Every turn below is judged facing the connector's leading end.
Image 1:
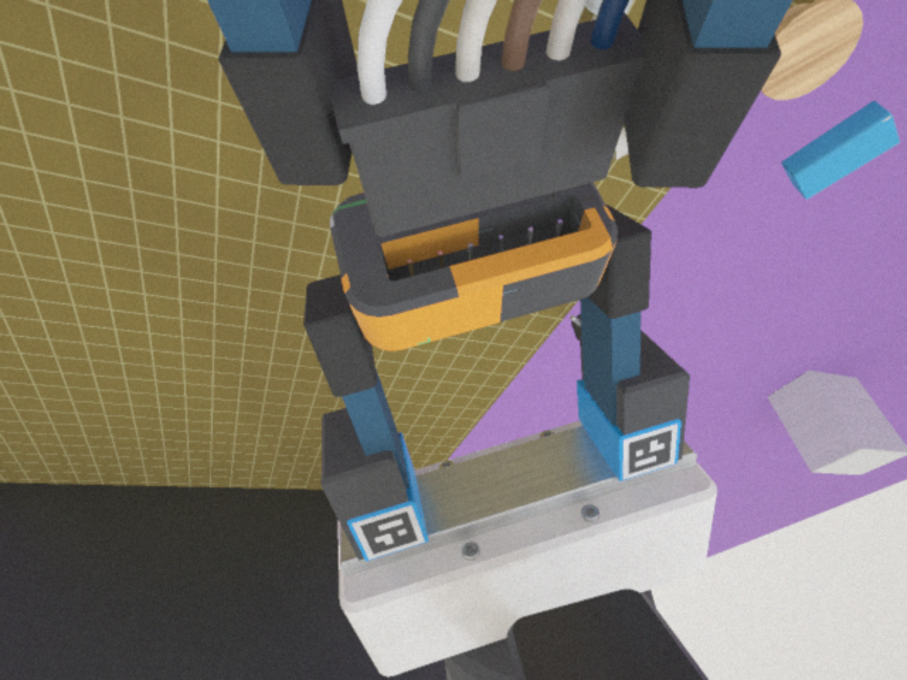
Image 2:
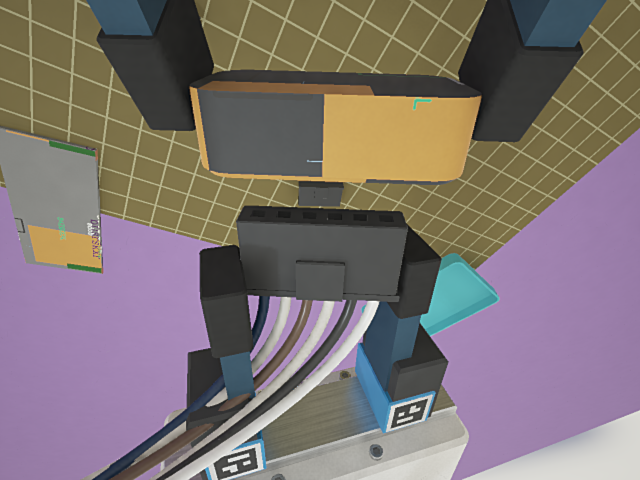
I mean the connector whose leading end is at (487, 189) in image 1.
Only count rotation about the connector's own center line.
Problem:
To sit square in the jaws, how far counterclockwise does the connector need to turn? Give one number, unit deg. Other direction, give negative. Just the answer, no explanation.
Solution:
19
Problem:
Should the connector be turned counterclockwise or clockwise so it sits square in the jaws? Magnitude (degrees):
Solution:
counterclockwise, 19°
